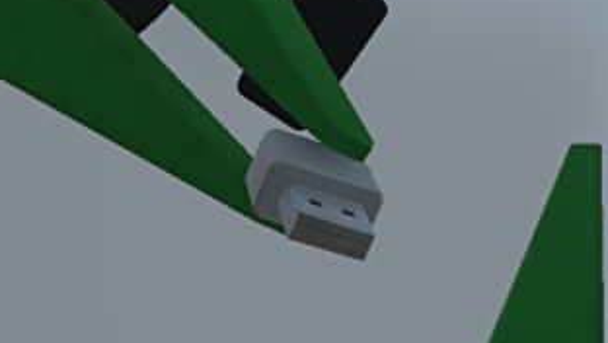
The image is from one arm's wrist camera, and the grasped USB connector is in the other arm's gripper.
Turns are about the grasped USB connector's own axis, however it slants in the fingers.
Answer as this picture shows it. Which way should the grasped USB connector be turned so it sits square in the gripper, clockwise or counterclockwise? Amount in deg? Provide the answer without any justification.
14° clockwise
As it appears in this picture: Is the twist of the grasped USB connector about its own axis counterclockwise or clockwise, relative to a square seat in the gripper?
Counterclockwise
